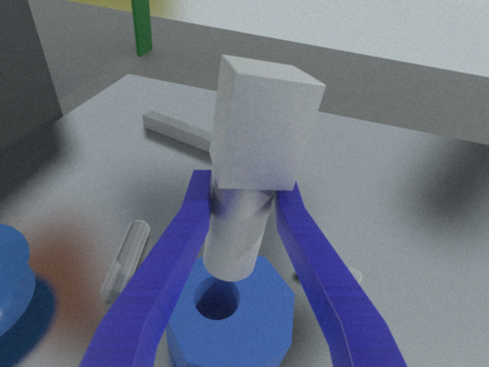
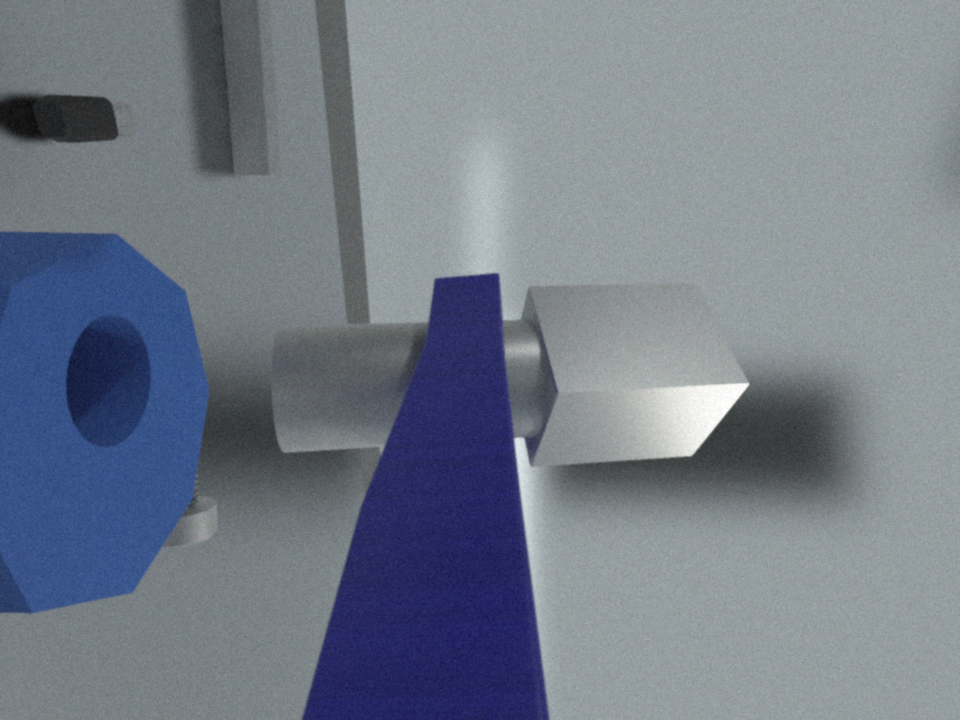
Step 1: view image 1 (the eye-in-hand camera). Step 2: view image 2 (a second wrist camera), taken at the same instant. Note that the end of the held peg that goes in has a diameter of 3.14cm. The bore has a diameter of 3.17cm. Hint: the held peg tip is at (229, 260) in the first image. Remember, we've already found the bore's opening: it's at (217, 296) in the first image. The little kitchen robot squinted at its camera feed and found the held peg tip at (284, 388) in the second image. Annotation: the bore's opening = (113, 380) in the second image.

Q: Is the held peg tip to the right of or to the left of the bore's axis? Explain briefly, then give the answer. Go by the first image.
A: Tip at (229, 260), bore at (217, 296)
Gap along the axis ≈ 39.2 mm
Pushed straight in, it lands at (223, 293)
Its miss has a component of 6.1 px to the right
Scale that way ≈ 1.45 px/mm
Offset = 6.1 / 1.45 = 4.2 mm
Final answer: right

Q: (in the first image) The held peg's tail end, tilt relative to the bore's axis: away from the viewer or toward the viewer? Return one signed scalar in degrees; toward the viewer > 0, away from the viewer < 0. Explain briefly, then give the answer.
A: If it were straight, the held peg would be seen about 35° from end-on
It's seen about 44° from end-on
Its tail end leans 44 - 35 = 9° away from the viewer, so its tip points toward the viewer
Final answer: -9

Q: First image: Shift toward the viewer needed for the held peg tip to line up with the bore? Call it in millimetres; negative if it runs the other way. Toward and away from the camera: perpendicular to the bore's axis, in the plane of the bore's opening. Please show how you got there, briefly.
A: The first image: tip at (229, 260), bore at (217, 296)
The second image: tip at (284, 388), bore at (113, 380)
Let g be the gap along the axis, d the offset away from the first image's camera, and s the offset to the right in the first image
s ≈ 4.2 mm
In the first image it looks 21.2 mm out along the axis: 0.47 g + 0.88 d - 0.02 s = 21.2
In the second image it looks 35.9 mm out along the axis: 0.85 g + 0.41 d + 0.33 s = 35.9
Solving: g = 39.0 mm, d = 3.4 mm
Final answer: 3.4
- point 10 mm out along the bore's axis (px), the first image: (218, 289)
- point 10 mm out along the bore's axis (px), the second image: (155, 381)
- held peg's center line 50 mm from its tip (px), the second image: (481, 380)
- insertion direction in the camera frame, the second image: [-1.00, -0.02, -0.01]
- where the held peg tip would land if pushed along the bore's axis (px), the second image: (125, 386)

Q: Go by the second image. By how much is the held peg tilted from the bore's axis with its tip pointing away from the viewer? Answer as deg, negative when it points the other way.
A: -8

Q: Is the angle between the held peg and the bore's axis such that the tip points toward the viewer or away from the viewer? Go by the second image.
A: toward
